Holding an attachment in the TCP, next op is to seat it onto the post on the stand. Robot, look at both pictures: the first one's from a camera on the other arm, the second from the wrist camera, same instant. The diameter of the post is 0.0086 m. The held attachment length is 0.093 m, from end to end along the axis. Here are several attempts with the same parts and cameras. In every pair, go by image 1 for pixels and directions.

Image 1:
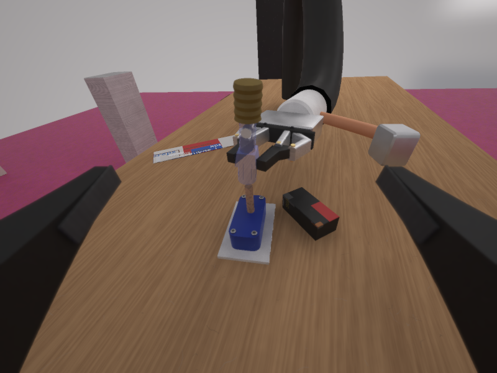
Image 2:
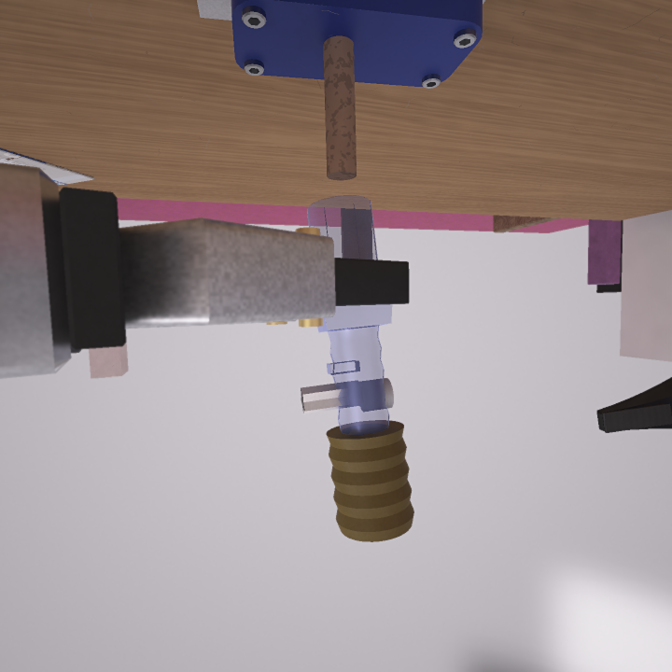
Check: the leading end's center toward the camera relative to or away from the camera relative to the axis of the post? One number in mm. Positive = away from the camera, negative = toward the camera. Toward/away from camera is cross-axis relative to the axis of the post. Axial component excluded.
1.1
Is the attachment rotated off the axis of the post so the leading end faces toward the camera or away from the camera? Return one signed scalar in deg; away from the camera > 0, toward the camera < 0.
5
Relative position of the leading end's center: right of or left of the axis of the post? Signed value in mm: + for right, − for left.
-0.7
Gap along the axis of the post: 8.4 mm

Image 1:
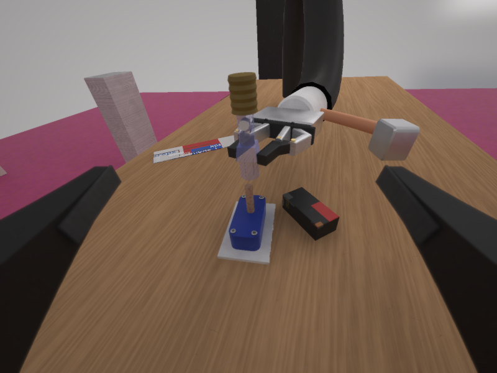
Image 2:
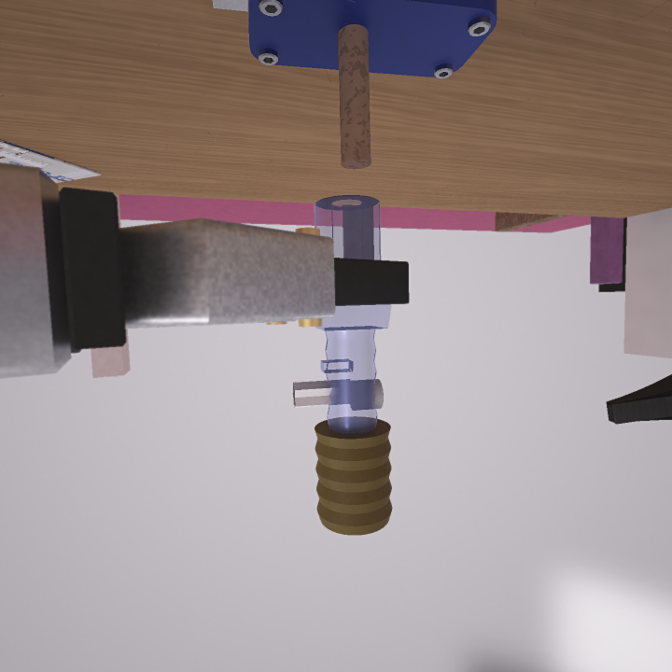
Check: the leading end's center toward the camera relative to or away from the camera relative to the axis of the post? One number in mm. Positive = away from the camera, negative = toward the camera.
2.9
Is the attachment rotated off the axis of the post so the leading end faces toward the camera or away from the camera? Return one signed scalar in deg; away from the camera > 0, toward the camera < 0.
0
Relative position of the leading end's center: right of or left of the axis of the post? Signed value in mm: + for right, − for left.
2.5
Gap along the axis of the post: 11.5 mm
